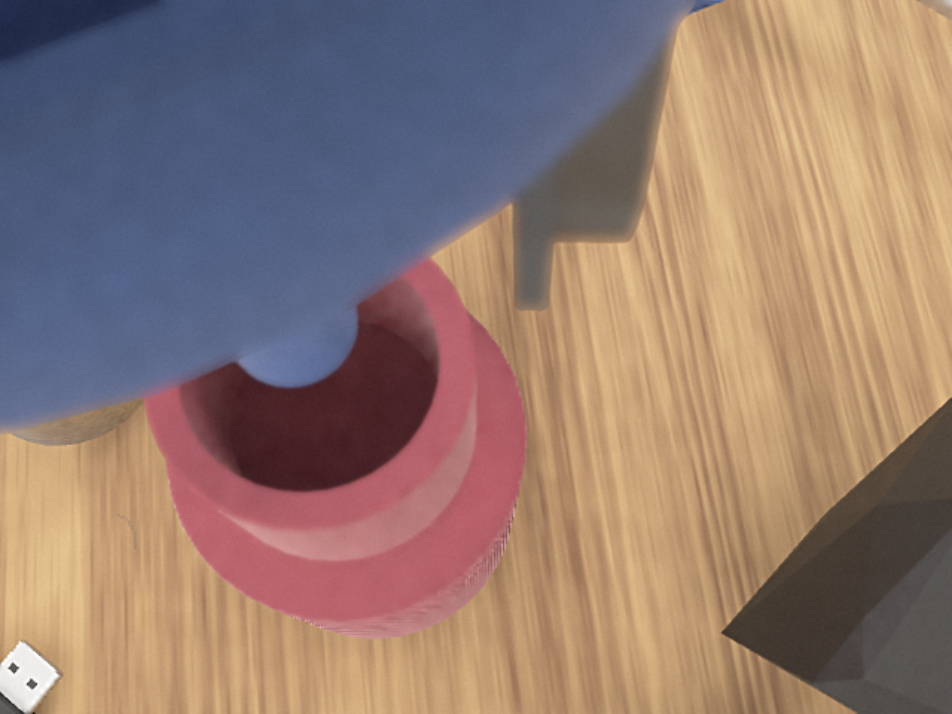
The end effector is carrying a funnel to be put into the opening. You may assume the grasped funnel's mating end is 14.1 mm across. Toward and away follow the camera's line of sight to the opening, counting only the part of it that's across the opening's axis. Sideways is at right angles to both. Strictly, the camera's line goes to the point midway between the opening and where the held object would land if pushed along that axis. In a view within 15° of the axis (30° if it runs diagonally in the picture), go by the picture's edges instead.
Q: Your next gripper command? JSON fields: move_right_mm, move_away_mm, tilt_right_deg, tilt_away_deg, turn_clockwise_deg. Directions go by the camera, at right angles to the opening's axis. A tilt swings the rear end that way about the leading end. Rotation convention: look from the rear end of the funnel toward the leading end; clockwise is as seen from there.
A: {"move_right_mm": -0.2, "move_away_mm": -2.6, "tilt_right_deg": 0, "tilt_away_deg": 0, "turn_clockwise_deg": 0}
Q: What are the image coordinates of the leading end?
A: (292, 325)
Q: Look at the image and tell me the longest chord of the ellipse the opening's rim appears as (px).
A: 265
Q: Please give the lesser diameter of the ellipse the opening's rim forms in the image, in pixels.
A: 244
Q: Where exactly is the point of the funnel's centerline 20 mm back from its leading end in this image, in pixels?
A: (240, 221)
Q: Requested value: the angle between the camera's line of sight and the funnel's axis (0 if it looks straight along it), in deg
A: 23
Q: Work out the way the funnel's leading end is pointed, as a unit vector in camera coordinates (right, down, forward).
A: [0.01, 0.32, 0.95]
